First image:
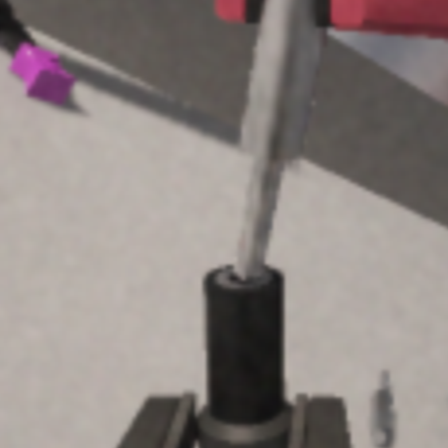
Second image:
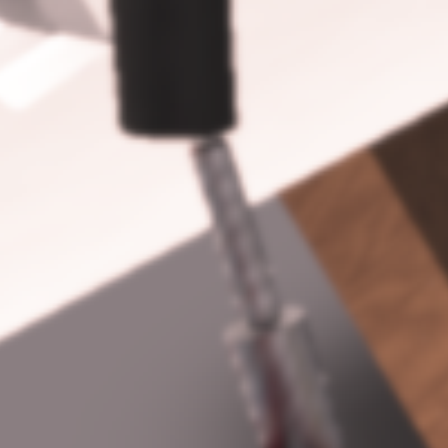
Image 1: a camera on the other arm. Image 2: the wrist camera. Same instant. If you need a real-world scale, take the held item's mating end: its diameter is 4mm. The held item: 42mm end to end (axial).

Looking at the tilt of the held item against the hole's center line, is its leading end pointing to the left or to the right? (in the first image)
Left

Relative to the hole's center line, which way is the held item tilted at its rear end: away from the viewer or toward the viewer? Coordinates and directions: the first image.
Toward

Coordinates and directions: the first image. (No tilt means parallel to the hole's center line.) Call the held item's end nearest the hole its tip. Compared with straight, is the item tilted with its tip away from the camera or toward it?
It's tilted with its tip away from the camera.

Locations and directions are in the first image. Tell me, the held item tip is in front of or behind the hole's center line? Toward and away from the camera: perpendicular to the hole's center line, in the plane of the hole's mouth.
In front
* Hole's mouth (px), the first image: [244, 277]
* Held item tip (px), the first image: [247, 274]
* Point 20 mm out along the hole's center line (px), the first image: [240, 131]
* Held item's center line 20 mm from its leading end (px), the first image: [274, 133]
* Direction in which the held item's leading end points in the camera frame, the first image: [-0.20, 0.90, 0.38]
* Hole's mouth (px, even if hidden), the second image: [179, 127]
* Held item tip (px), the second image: [206, 140]
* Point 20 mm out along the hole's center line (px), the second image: [193, 338]
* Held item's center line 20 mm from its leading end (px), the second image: [270, 342]
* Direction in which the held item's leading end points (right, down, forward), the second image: [-0.23, -0.89, -0.39]
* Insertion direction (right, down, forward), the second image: [0.01, -0.92, -0.39]
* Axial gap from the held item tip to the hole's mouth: 1.5 mm
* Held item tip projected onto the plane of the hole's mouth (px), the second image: [205, 123]
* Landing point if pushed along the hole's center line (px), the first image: [247, 285]
